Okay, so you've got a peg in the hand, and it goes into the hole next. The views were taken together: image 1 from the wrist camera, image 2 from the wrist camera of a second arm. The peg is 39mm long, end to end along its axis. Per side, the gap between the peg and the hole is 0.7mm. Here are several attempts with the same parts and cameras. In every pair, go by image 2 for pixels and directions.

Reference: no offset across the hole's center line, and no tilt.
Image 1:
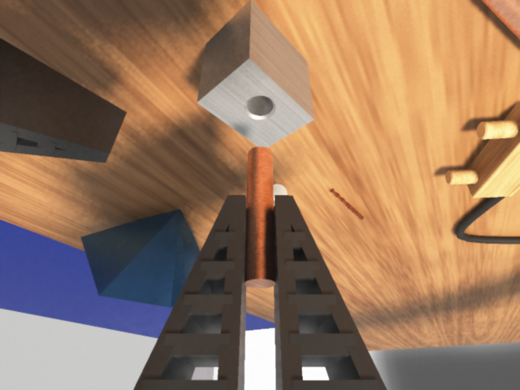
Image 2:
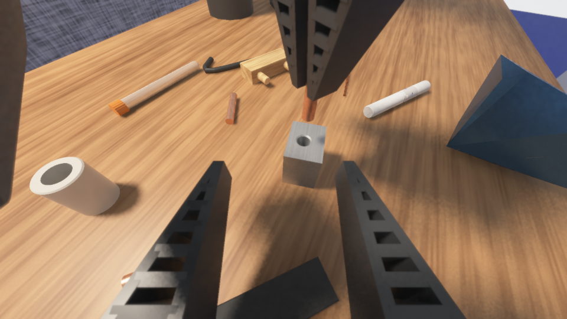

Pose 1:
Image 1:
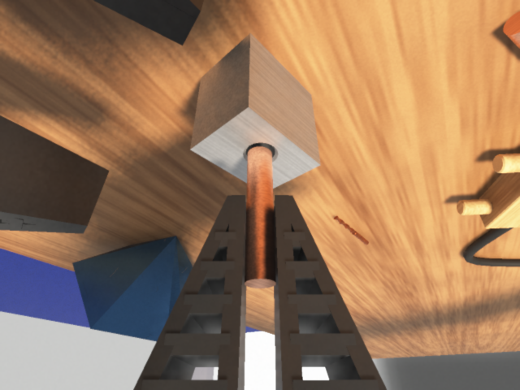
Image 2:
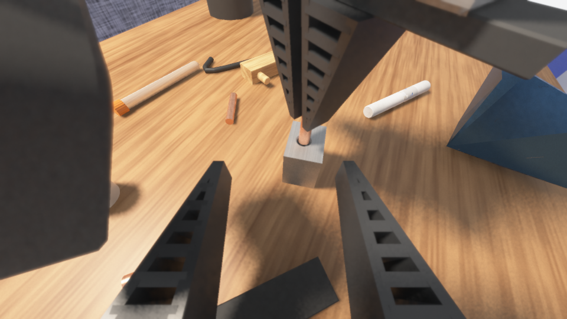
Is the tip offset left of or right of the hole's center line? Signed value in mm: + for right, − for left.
0.1
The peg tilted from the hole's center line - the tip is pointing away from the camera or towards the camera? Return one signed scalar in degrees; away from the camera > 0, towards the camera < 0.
0
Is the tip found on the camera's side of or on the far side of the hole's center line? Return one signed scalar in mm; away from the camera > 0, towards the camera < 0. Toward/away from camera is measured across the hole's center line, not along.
-0.3
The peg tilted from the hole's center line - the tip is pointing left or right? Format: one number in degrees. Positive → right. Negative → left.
0
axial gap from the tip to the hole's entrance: 0.2 mm

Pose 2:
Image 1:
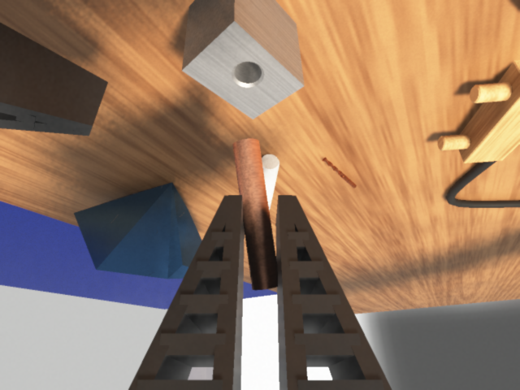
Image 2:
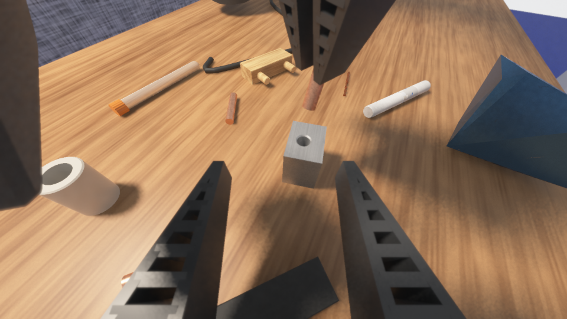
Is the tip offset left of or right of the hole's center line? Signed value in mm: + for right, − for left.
-0.4
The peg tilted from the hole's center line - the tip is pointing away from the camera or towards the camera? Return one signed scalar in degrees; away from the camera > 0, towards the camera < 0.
-18
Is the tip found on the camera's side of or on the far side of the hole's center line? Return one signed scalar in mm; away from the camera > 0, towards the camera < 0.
-1.7
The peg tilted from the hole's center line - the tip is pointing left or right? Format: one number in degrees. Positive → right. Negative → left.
-8
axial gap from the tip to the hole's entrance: 27.8 mm

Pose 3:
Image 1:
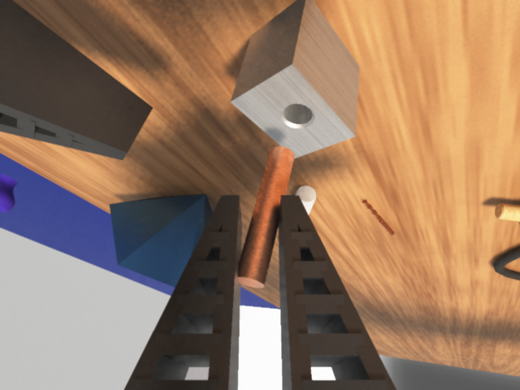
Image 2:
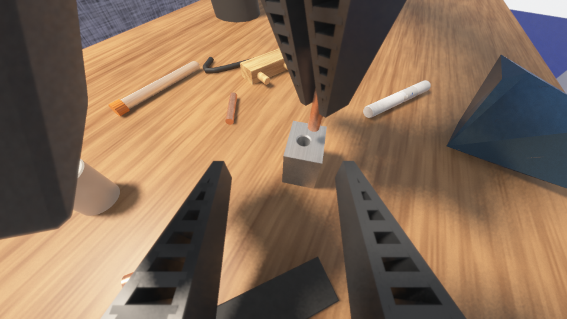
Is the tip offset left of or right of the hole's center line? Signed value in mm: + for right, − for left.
4.4
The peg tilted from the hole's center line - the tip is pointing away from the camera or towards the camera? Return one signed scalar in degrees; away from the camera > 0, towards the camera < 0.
3
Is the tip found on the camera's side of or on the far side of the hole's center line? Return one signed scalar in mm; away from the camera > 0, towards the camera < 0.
1.1
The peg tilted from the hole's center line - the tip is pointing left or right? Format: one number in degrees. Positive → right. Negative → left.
-1
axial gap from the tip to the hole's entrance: 12.0 mm

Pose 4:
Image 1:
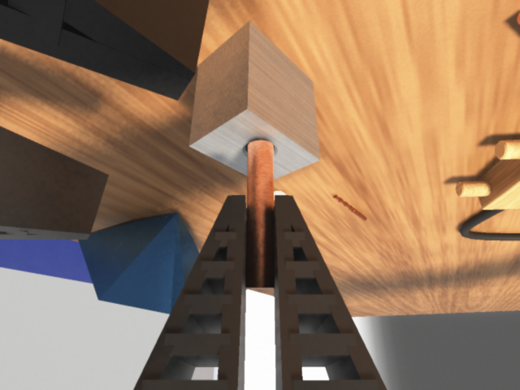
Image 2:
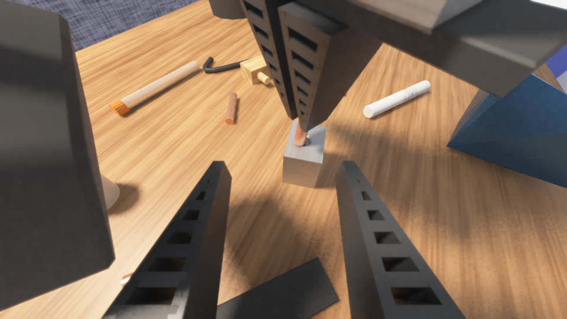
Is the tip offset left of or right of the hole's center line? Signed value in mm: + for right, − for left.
-2.8
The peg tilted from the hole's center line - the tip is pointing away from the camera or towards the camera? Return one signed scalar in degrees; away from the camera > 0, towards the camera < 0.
-5
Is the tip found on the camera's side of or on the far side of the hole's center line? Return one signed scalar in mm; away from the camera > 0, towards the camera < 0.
-2.5
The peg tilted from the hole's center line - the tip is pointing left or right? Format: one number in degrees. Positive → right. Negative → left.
-5
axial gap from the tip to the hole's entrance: 1.0 mm
